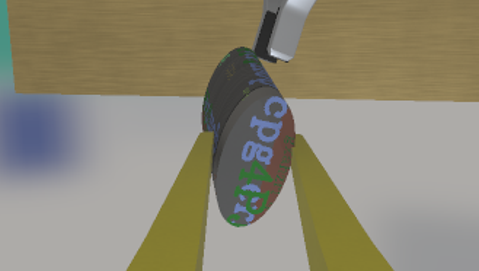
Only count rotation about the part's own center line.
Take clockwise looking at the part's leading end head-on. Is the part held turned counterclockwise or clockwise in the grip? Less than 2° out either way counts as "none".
Counterclockwise
